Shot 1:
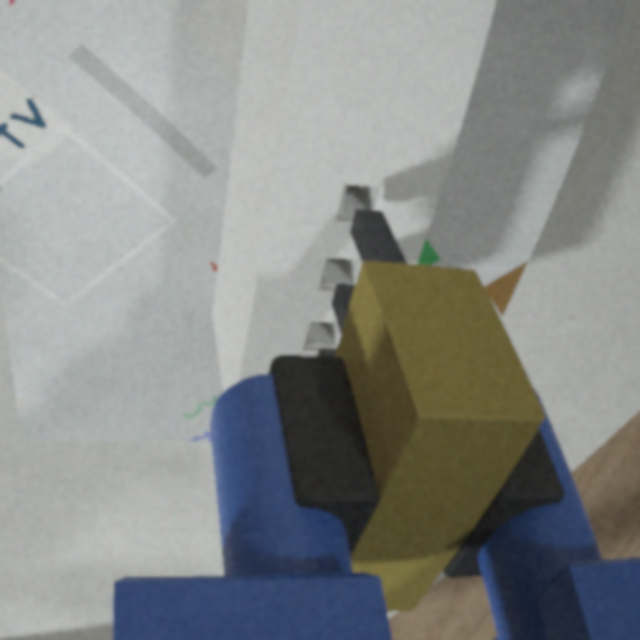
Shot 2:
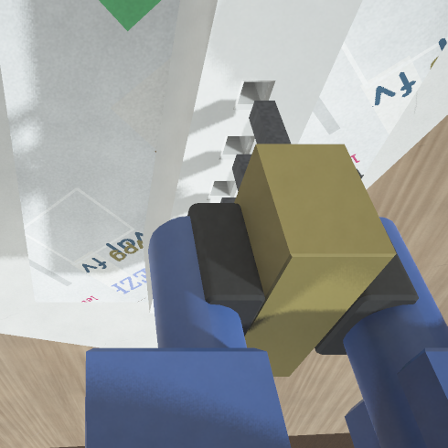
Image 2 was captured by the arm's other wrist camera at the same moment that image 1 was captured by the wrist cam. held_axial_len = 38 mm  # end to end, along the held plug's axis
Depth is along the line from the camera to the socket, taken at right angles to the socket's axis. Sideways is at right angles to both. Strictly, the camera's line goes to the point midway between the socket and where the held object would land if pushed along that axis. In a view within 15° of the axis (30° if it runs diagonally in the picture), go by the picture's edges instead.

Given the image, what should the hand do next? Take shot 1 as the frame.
It's lined up and straight, so guide it straight in.
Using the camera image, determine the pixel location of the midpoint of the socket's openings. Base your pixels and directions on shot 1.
(343, 274)
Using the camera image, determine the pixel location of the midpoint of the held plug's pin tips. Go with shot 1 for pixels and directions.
(346, 294)
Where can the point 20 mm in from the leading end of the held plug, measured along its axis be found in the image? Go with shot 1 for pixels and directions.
(382, 405)
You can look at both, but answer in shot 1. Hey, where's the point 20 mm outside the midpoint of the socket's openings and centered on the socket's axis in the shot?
(377, 380)
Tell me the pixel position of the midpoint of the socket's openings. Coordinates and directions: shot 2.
(236, 147)
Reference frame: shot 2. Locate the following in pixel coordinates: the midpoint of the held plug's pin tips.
(243, 161)
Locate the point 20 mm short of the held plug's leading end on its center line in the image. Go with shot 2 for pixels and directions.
(265, 239)
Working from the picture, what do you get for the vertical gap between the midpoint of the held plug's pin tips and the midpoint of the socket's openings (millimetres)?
4.1
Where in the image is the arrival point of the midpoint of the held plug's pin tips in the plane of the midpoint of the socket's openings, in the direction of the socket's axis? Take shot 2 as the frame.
(239, 147)
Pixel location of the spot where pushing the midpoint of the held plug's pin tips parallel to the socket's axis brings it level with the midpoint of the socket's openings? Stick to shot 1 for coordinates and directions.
(339, 274)
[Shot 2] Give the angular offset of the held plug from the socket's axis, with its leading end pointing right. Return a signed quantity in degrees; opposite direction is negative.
0
